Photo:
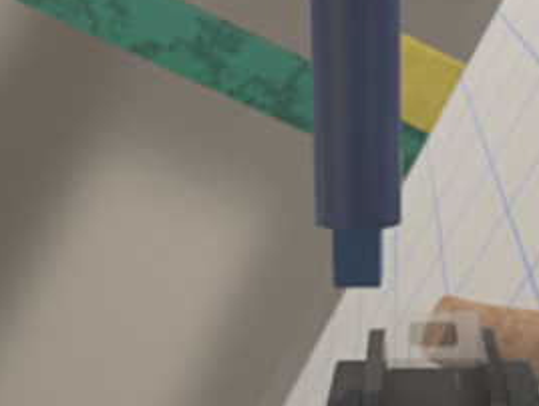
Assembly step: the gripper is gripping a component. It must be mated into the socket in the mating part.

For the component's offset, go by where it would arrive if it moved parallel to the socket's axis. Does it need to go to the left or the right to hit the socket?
right

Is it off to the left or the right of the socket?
left

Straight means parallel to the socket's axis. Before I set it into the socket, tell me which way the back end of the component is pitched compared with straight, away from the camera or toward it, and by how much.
Away from the camera by 6°

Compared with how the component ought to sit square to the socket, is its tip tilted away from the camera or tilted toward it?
Toward it

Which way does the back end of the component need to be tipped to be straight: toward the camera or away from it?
The back end needs to be tipped toward the camera.

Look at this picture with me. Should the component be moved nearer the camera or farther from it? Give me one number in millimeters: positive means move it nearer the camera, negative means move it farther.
-2.7 mm

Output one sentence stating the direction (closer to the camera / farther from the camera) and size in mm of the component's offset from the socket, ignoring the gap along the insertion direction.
The component is 2.7 mm closer to the camera.

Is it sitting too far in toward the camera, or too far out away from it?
Too far in toward the camera
